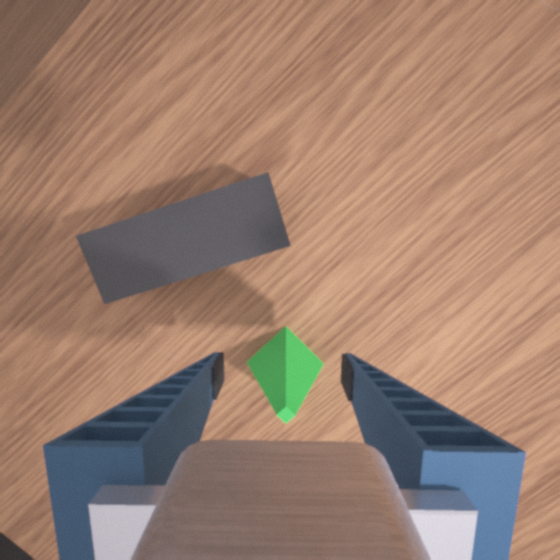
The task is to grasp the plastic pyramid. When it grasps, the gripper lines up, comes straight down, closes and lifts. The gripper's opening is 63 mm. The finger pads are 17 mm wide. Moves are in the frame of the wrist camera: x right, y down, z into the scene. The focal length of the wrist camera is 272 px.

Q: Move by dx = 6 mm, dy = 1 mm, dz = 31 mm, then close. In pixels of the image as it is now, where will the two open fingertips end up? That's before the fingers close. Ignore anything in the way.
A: [242, 352] and [338, 353]

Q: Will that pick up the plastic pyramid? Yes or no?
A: No
